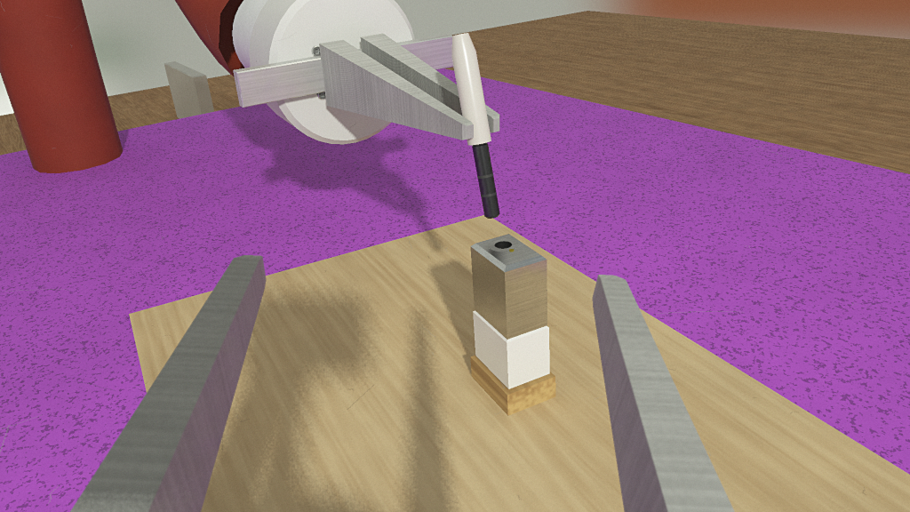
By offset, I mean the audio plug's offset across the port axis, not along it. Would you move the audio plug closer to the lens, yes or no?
Yes
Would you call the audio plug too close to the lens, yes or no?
No
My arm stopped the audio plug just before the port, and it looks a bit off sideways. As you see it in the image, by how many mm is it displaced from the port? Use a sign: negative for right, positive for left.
+4 mm
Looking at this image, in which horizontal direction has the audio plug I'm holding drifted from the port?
To the left.
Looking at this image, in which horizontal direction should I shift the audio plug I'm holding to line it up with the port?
To the right.
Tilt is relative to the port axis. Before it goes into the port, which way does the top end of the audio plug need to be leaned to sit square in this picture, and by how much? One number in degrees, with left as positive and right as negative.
-7°
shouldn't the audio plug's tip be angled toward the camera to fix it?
no
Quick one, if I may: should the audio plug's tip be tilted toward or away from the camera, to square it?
Away
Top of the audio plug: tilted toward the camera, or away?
Away
